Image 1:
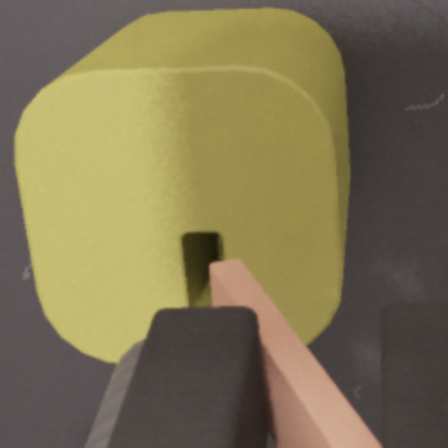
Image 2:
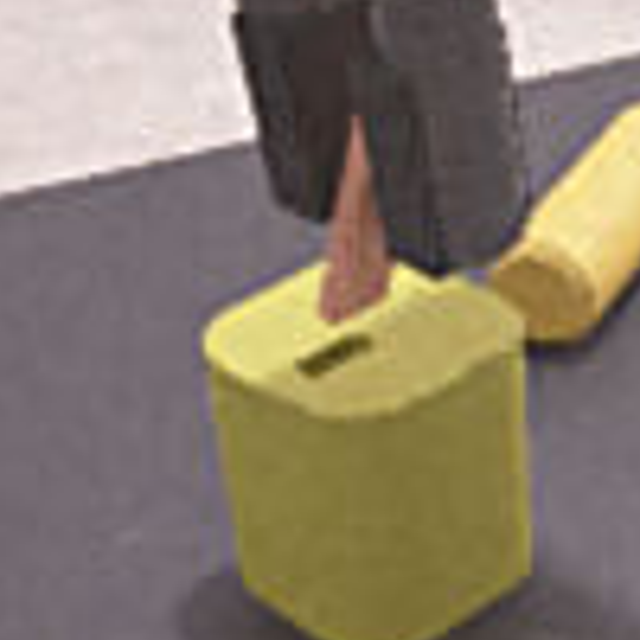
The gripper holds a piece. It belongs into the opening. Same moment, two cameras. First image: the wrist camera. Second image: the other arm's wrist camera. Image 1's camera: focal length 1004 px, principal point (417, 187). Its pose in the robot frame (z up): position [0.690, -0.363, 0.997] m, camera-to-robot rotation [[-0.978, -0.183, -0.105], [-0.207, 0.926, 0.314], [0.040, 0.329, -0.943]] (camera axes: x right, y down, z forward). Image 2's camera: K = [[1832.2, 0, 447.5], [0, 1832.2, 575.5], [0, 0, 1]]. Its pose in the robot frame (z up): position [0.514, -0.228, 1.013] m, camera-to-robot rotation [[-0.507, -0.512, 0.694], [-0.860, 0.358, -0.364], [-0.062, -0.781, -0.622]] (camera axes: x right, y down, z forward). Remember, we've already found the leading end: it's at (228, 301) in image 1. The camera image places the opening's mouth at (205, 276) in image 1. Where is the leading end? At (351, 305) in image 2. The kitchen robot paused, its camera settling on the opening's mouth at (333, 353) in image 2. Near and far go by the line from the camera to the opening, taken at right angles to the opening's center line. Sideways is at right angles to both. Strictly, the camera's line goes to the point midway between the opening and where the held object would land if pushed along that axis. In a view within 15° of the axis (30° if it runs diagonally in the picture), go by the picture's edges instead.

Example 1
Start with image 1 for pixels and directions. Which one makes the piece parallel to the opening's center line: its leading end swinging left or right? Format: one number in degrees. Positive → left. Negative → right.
-21

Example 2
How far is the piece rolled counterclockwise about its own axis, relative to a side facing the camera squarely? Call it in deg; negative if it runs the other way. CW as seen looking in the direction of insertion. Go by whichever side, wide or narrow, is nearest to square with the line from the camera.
-26

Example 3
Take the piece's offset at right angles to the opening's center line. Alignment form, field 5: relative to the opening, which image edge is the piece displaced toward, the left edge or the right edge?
Right edge

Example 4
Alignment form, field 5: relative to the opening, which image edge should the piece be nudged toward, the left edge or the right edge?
Left edge

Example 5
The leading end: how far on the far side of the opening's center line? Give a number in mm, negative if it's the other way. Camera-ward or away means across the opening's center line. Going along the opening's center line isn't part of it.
-2
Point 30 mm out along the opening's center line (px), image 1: (151, 417)
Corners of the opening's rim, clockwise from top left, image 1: (179, 233), (221, 232), (230, 317), (189, 319)
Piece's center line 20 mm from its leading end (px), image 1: (285, 388)
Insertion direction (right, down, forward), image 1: [-0.04, -0.33, 0.94]
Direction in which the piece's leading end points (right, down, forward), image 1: [-0.42, -0.30, 0.85]
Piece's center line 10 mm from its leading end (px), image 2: (364, 249)
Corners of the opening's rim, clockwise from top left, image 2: (290, 364), (352, 330), (377, 342), (314, 377)
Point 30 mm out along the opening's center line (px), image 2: (308, 137)
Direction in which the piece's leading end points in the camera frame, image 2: [-0.20, 0.55, 0.81]
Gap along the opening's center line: 8 mm
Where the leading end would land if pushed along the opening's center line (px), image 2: (357, 361)
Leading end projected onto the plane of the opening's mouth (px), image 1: (238, 269)

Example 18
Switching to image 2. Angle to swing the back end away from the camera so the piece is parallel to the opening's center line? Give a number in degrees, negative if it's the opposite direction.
19

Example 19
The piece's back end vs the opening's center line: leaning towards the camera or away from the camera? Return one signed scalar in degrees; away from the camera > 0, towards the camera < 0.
-19
